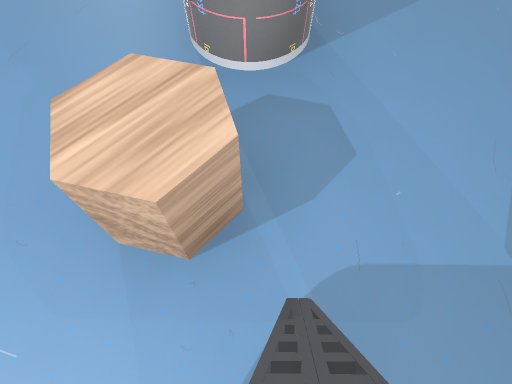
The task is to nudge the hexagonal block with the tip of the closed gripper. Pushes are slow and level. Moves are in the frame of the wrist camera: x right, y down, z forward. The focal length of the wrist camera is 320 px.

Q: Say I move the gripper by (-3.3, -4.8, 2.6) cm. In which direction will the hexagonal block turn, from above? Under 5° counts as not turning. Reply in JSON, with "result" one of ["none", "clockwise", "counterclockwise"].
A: {"result": "counterclockwise"}
